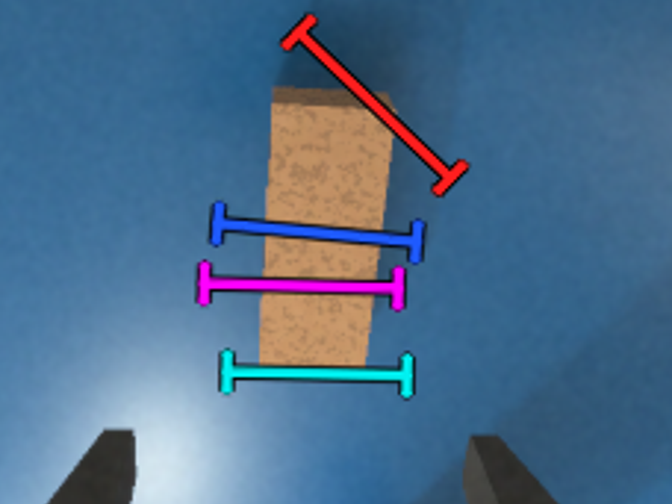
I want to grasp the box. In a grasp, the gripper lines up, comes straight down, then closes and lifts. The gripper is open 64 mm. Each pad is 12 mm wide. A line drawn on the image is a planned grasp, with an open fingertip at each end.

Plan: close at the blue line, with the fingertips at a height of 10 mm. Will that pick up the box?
Yes.
